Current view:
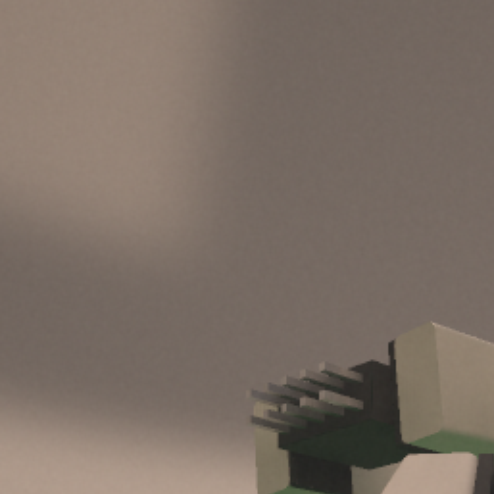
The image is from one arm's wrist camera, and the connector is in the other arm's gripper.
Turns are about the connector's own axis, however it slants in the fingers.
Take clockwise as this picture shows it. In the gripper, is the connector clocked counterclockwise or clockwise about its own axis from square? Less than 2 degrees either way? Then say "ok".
Clockwise

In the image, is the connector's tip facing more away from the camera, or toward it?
Toward

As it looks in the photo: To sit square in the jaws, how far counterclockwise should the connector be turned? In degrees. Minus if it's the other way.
+4
